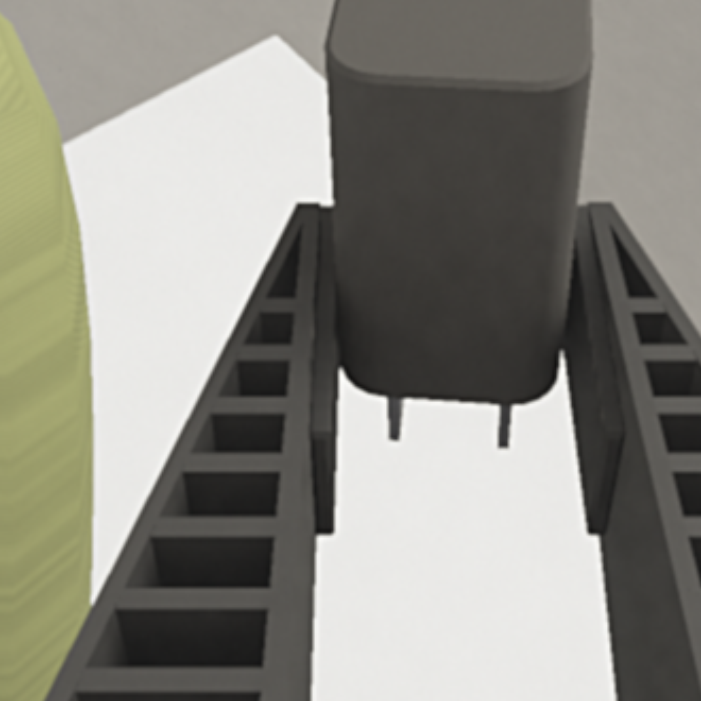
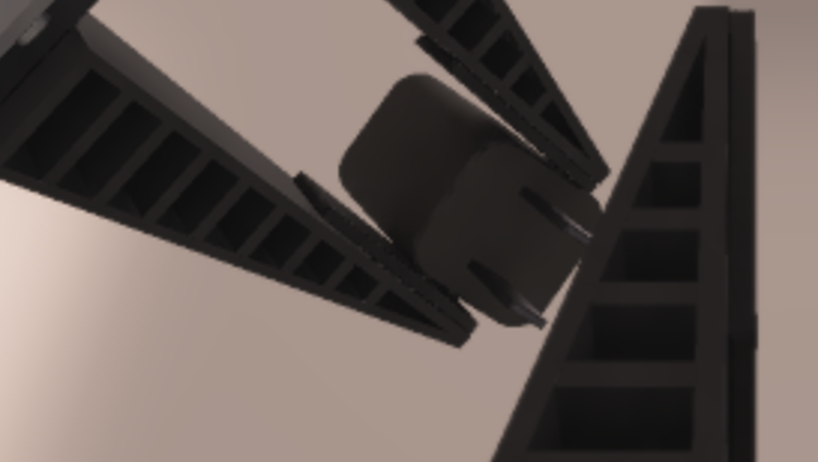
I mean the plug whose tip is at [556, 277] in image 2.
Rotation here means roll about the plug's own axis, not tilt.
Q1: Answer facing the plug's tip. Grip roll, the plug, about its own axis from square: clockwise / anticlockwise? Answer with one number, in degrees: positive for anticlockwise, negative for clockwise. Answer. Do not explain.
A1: +6
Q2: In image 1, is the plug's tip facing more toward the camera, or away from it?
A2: away
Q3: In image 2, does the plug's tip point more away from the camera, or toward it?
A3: toward
